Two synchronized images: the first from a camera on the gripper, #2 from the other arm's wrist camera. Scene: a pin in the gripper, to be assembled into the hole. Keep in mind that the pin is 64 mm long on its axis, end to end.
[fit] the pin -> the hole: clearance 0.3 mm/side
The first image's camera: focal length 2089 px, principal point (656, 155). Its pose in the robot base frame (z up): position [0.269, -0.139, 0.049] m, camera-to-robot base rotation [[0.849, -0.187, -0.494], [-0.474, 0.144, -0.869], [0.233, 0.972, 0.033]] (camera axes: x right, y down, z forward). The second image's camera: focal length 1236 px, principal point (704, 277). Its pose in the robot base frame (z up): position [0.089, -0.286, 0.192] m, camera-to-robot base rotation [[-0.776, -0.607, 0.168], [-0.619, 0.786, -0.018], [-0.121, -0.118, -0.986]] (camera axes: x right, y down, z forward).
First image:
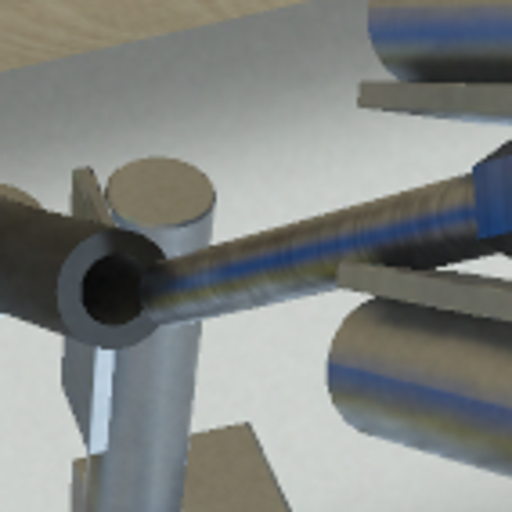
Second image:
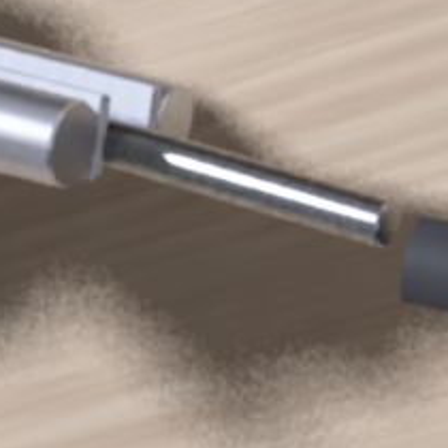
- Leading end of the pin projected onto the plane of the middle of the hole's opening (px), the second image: (419, 231)
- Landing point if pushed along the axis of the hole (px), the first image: (152, 287)
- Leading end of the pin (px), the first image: (168, 292)
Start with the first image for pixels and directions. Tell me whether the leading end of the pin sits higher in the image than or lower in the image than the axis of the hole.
Higher
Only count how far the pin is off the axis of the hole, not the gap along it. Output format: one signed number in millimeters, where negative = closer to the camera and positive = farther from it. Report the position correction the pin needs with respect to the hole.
-3
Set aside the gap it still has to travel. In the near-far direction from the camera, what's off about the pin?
It's too far from the camera.
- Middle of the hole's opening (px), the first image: (116, 289)
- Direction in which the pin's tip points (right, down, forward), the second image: [0.94, 0.27, -0.19]
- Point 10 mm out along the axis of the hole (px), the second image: (328, 239)
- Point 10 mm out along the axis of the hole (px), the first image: (163, 303)
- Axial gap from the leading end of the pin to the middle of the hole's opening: 4 mm
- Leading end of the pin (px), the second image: (389, 224)
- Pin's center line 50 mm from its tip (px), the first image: (492, 211)
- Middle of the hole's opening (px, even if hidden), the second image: (413, 258)
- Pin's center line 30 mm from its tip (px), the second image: (164, 157)
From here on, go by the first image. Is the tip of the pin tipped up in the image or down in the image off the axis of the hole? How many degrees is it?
Down, 12.8°
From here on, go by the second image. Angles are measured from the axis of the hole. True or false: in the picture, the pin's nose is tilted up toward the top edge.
False
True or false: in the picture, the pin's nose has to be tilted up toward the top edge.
True
